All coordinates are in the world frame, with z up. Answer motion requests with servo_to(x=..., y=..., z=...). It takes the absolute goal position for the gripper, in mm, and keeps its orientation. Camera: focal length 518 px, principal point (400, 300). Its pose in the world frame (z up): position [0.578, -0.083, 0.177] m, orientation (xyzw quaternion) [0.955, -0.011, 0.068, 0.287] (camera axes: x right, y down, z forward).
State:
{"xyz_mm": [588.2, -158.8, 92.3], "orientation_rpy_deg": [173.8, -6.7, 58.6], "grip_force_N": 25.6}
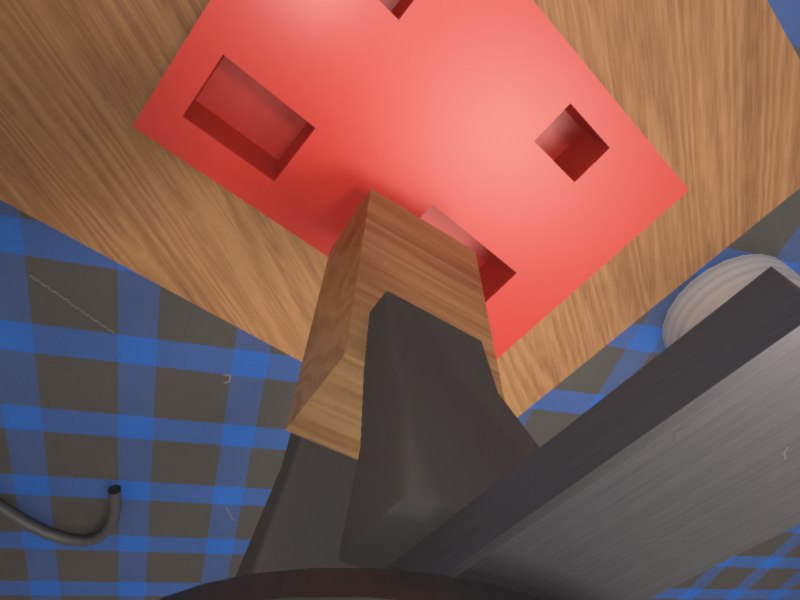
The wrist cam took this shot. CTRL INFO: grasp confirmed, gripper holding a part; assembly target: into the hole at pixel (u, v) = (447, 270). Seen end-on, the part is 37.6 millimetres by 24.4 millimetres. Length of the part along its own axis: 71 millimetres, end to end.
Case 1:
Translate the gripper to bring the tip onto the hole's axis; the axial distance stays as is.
servo_to(x=606.1, y=-173.9, z=92.3)
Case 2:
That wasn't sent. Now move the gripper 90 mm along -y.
servo_to(x=588.2, y=-248.8, z=92.3)
